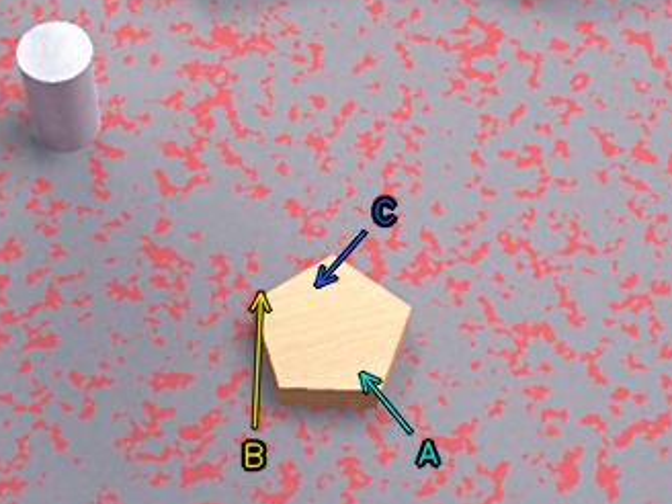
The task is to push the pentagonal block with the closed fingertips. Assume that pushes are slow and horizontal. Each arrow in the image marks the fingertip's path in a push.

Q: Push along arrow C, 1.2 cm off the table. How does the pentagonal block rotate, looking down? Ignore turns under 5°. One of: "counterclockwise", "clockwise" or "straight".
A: counterclockwise
